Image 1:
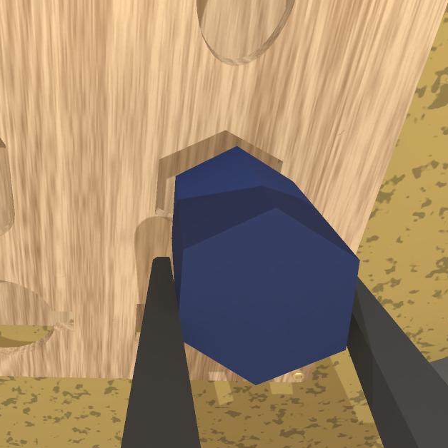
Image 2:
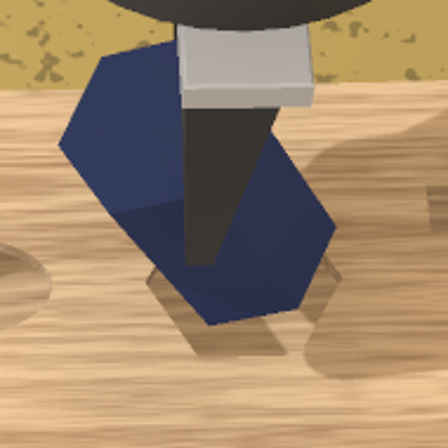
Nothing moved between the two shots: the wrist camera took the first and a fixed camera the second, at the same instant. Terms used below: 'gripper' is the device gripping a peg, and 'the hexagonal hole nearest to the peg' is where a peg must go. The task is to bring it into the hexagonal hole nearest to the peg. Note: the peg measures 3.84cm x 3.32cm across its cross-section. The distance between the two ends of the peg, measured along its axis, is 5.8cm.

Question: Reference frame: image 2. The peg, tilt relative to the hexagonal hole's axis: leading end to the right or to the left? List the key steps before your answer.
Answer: Leading end at [247, 244]
50 mm back along its center line: [168, 142]
If it were straight, that would be at [265, 113]
The difference has a component of 92.3 px to the left
At about 5.31 px/mm, that's 92.3 / 5.31 = 17.4 mm
Its back end leans asin(17.4 / 50) = 20° that way, so its leading end points to the right
So: Right
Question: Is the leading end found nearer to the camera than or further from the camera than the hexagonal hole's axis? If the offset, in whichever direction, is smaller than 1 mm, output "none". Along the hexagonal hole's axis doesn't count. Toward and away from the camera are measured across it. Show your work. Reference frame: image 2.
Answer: Image 2: leading end at [247, 244], hexagonal hole at [243, 279]
Image 1: leading end at [231, 210], hexagonal hole at [216, 188]
Let g be the gap along the axis, d the offset away from image 2's camera, and s the offset to the right in image 2
s ≈ -0.2 mm
In image 2 it looks 7.4 mm out along the axis: 0.48 g + 0.88 d = 7.4
In image 1 it looks 2.7 mm across the axis (right is positive): 0.89 d - 0.45 s = 2.7
Solving: g = 10.0 mm, d = 2.9 mm
So: Further
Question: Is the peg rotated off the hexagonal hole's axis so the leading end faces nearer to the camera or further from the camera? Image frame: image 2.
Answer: Further
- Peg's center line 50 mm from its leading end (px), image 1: [258, 282]
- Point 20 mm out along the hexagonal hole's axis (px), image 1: [226, 232]
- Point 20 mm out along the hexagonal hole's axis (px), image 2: [250, 232]
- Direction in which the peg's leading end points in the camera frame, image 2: [0.36, 0.33, 0.87]
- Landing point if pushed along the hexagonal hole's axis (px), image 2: [244, 267]
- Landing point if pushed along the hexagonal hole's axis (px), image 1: [226, 189]
